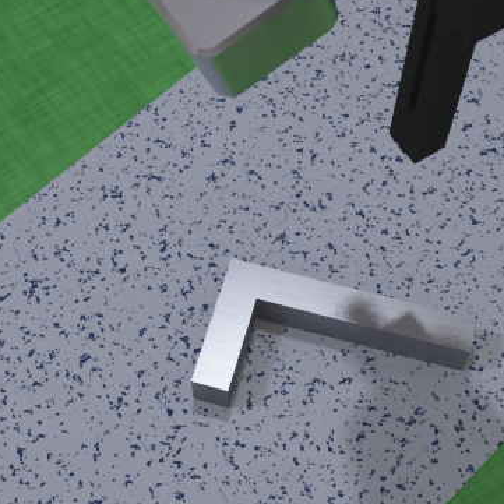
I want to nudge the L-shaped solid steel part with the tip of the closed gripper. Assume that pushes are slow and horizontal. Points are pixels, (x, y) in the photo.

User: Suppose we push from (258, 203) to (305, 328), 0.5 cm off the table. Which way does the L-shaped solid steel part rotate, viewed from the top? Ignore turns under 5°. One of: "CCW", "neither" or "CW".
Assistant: CCW
